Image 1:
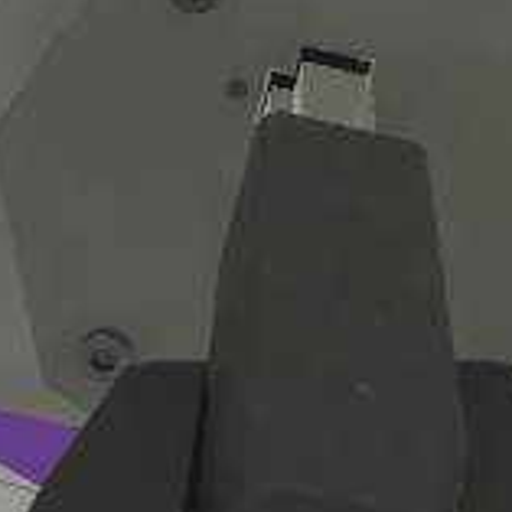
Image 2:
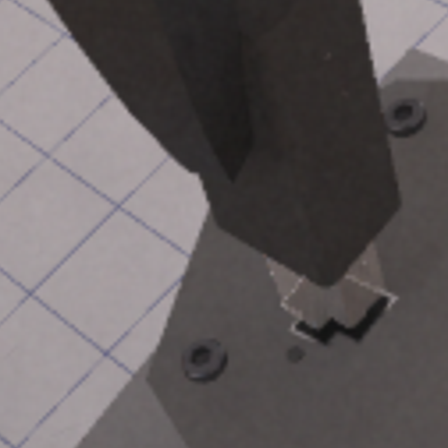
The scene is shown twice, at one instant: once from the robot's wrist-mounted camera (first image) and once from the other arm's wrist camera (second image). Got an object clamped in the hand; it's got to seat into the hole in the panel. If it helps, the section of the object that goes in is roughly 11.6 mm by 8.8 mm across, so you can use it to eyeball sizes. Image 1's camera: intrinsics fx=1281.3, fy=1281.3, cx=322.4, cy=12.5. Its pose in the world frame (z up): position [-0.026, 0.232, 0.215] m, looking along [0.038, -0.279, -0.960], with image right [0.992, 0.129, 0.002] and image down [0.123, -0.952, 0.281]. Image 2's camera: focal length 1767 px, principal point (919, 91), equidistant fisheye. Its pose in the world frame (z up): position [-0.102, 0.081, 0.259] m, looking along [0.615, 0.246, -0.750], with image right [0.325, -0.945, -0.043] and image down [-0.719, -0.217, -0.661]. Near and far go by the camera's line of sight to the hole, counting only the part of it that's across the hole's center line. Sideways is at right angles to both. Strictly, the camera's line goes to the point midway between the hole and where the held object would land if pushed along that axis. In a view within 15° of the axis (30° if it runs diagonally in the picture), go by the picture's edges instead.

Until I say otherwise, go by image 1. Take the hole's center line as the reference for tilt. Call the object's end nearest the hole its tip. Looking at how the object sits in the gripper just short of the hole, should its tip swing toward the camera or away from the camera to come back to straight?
Its tip should swing 9° away from the camera.
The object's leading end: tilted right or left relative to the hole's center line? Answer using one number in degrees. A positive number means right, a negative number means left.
0
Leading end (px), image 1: (321, 119)
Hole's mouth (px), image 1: (321, 109)
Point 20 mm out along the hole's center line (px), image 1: (321, 195)
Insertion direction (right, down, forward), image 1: [0.00, -0.28, 0.96]
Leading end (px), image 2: (329, 287)
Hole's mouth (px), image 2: (337, 301)
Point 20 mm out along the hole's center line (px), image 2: (284, 197)
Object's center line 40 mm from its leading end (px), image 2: (267, 66)
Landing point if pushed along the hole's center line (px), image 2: (337, 301)
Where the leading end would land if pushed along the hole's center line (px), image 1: (321, 109)
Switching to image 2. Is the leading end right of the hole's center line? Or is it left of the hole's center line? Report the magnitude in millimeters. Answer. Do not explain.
0 mm
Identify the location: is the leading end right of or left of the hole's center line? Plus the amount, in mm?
0 mm
